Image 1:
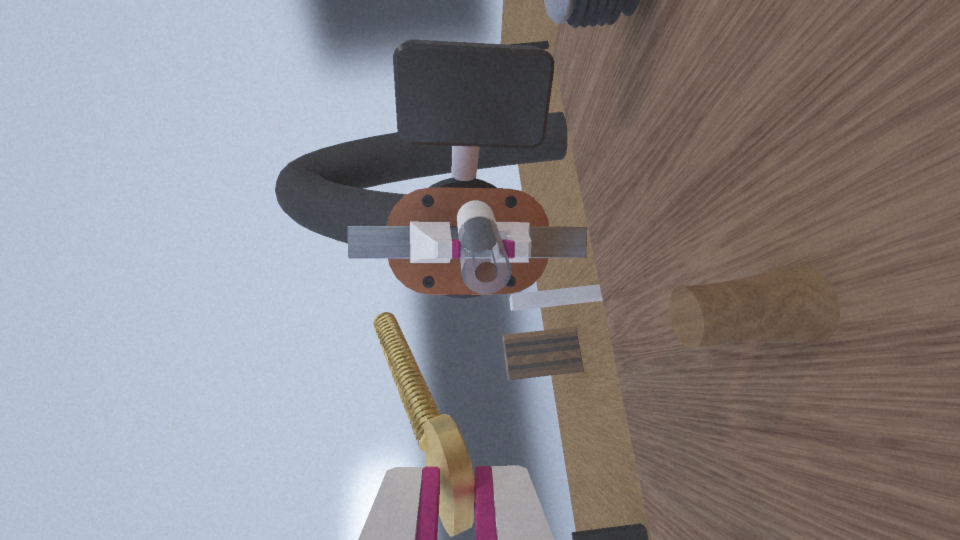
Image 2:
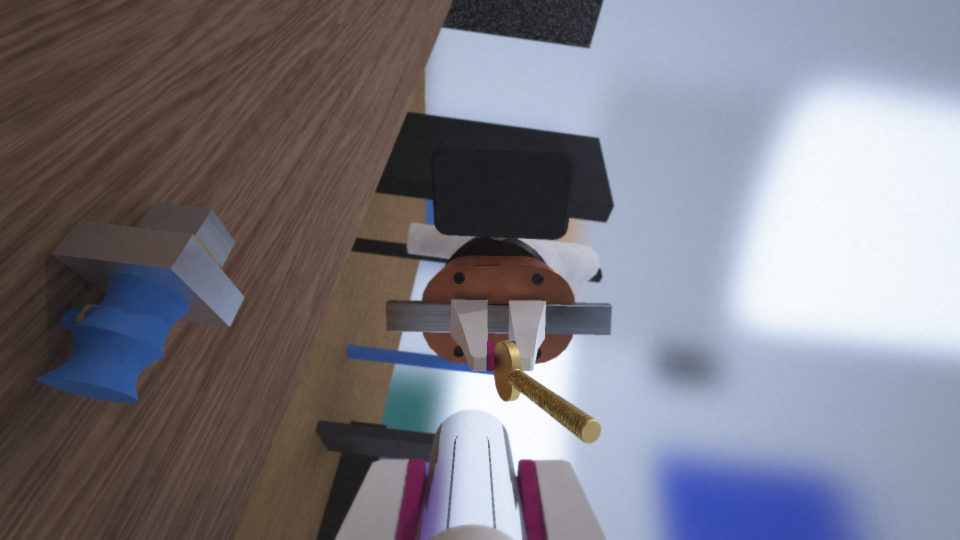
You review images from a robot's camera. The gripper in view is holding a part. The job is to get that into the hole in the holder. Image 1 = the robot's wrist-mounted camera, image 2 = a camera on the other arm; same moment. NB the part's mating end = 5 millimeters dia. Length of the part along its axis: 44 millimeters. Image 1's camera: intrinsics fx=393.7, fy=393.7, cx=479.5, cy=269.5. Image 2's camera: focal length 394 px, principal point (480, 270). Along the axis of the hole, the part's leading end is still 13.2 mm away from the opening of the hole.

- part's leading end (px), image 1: (384, 321)
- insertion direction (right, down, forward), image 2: [0.02, 0.10, -0.99]
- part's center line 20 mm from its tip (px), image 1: (410, 383)
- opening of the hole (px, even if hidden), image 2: (471, 446)
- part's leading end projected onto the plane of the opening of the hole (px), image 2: (615, 474)
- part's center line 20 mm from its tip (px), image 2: (539, 394)
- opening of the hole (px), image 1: (486, 272)
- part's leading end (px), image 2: (591, 432)
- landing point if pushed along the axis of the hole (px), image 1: (391, 290)
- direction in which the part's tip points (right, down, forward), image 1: [-0.42, -0.45, 0.79]
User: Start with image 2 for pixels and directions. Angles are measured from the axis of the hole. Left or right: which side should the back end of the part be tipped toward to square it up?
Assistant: Right
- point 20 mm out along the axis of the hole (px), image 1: (496, 318)
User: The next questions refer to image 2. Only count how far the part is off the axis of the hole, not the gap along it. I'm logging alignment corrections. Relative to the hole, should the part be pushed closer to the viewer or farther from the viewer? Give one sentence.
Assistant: It should be pushed closer to the viewer.
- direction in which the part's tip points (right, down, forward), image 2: [0.37, 0.07, -0.93]
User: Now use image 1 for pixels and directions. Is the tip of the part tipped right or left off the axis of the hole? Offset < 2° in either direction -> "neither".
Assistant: left
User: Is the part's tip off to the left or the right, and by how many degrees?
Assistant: The left, 20.5°
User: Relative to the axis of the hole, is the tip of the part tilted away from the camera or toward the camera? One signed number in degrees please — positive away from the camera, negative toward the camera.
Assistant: -1.0
